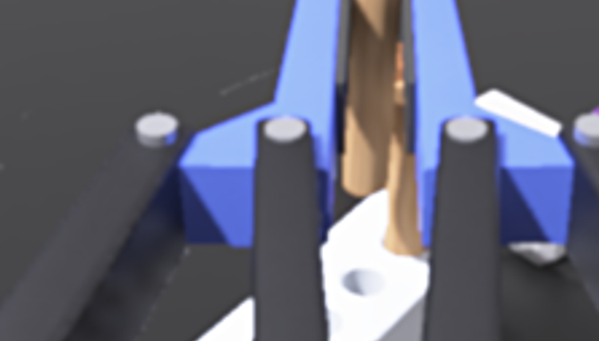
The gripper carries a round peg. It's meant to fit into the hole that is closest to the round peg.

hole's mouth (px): (364, 278)
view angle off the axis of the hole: 47°
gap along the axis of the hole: 22.8 mm
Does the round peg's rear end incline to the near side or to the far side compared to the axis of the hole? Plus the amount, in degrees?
near side, 4°
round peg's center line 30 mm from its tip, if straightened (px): (368, 31)
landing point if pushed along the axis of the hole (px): (364, 278)
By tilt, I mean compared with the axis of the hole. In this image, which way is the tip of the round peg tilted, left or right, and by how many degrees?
Left, 2 degrees
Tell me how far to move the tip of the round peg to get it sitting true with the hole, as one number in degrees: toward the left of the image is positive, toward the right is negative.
-2°
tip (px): (366, 181)
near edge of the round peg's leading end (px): (365, 196)
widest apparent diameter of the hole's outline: 46 px
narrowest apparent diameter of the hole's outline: 31 px
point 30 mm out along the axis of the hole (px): (366, 147)
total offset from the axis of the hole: 0.1 mm
